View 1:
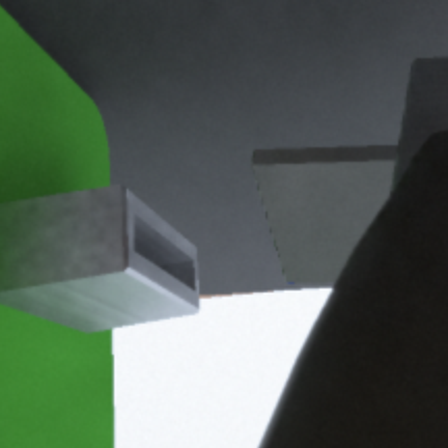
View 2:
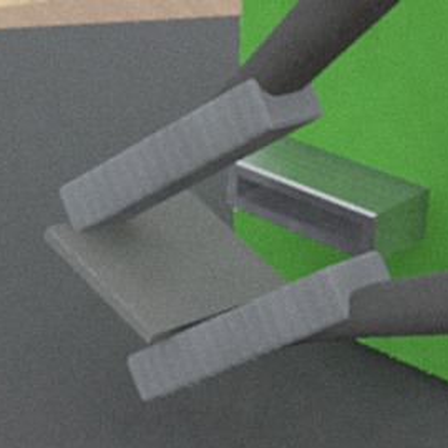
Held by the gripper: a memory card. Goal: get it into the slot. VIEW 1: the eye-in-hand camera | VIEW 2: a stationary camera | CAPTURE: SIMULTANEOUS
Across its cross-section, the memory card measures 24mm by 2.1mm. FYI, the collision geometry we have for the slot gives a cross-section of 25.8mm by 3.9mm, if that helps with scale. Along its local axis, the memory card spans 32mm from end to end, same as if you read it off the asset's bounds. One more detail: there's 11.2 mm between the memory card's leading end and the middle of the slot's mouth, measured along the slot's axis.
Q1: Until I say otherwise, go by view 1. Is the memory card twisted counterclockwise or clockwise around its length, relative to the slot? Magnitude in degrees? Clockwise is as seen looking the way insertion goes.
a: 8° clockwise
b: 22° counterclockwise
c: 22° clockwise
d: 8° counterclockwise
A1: c
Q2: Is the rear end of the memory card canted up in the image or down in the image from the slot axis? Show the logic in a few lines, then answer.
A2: Leading end at x=270, y=221
10 mm back along its center line: x=356, y=218
If it were straight, that would be at x=356, y=207
The difference has a component of 11.1 px down in the image
At about 8.72 px/mm, that's 11.1 / 8.72 = 1.3 mm
Its rear end leans asin(1.3 / 10) = 7° that way, so its leading end points up in the image
Answer: Down
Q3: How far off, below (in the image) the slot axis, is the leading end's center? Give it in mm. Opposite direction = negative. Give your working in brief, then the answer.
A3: Leading end at x=270, y=221, slot at x=167, y=256
Gap along the axis ≈ 11.2 mm
Pushed straight in, it lands at x=172, y=237
Its miss has a component of 17.7 px up in the image
Scale that way ≈ 9.01 px/mm
Offset = 17.7 / 9.01 = 2.0 mm
Answer: -2.0
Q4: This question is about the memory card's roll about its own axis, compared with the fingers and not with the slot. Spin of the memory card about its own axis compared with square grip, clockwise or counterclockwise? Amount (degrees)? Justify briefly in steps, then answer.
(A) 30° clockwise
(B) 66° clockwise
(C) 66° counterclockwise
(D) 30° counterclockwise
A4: Across its leading end, its midline runs from x=269, y=229 to x=271, y=213
Square in the fingers, that would run from x=268, y=225 to x=272, y=217
So it's rolled about 30° counterclockwise
Answer: D
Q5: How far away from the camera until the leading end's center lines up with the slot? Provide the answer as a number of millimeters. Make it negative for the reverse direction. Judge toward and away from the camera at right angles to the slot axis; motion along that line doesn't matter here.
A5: -2.9
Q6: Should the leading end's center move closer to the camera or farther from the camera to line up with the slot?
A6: Closer
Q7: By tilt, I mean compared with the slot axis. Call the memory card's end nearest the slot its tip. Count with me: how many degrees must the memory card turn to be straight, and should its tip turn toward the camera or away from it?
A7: 4 degrees, toward the camera.
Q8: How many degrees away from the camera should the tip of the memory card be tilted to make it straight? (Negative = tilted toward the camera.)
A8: -4°
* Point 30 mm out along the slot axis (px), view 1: x=434, y=212
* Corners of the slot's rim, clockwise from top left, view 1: x=133, y=212, x=194, y=260, x=195, y=291, x=134, y=251
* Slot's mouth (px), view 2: x=297, y=210
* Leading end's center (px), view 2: x=238, y=242
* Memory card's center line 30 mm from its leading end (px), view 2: x=106, y=282
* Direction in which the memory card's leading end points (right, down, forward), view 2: [0.66, -0.26, 0.71]
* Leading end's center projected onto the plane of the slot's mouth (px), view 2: x=285, y=220
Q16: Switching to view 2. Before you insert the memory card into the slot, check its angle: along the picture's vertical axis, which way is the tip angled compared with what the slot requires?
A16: Down
